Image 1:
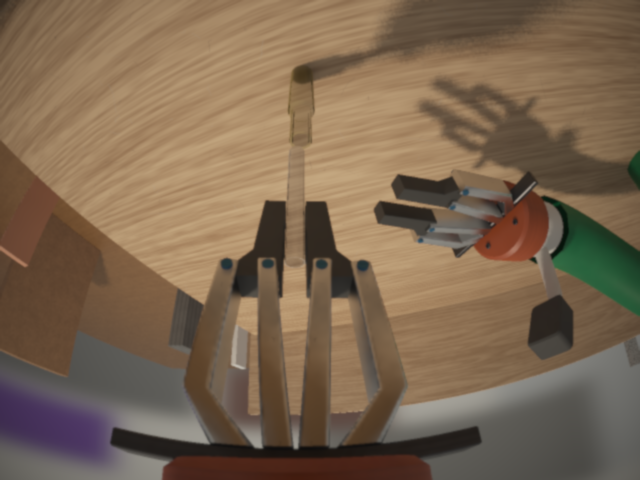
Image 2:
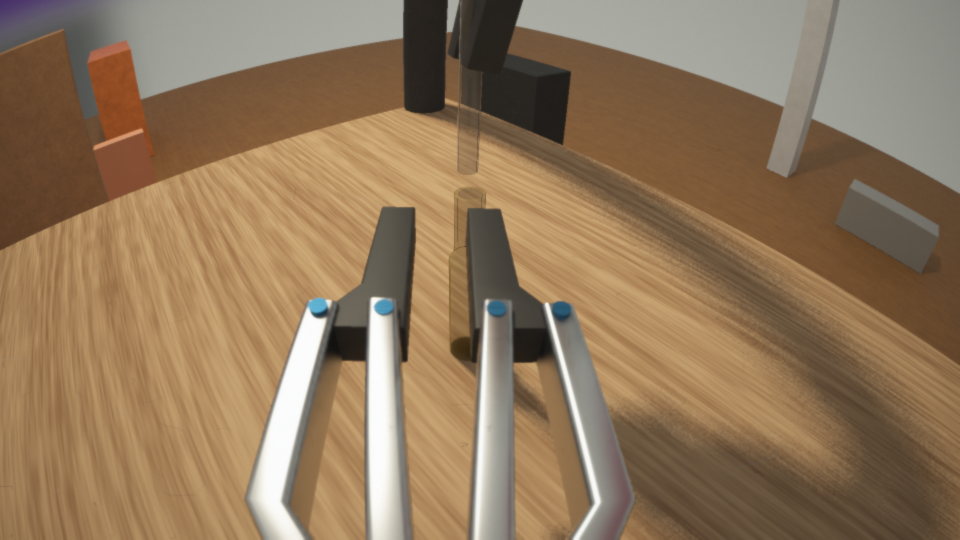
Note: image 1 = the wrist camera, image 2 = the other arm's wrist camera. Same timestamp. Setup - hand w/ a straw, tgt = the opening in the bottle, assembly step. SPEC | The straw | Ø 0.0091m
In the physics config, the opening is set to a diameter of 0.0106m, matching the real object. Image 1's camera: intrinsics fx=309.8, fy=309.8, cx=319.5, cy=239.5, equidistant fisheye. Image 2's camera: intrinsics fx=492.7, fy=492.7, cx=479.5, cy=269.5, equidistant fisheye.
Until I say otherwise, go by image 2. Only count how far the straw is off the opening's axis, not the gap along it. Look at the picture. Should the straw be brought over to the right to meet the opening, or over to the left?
right

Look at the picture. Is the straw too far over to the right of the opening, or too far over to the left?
left

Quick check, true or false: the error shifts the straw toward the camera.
False

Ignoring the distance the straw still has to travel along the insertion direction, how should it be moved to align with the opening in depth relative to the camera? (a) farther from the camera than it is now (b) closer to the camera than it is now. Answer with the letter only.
b
